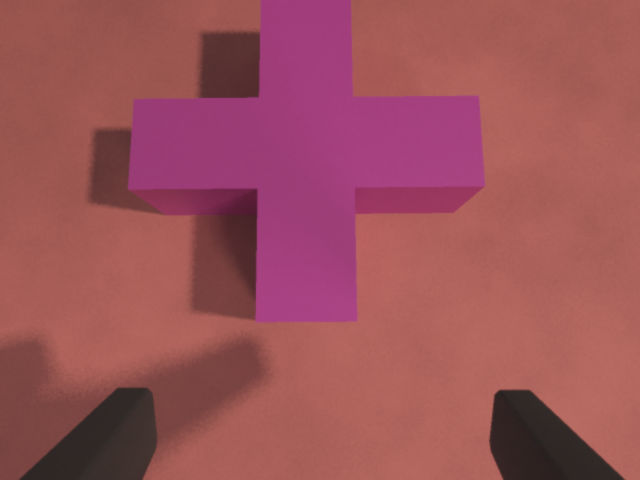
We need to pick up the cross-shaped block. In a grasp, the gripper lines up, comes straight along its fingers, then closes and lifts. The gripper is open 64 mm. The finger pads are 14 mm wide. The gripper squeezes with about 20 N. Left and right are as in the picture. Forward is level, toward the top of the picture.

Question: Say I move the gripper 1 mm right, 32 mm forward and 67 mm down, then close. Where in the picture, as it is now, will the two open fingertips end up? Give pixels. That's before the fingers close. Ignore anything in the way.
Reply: (230, 279) and (418, 280)

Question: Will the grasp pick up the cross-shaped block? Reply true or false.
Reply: true

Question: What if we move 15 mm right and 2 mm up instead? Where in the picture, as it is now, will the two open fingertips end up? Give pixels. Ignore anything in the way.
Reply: (229, 419) and (575, 421)

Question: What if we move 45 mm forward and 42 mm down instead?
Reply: (214, 229) and (432, 230)

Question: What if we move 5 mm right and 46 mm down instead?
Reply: (227, 385) and (451, 386)
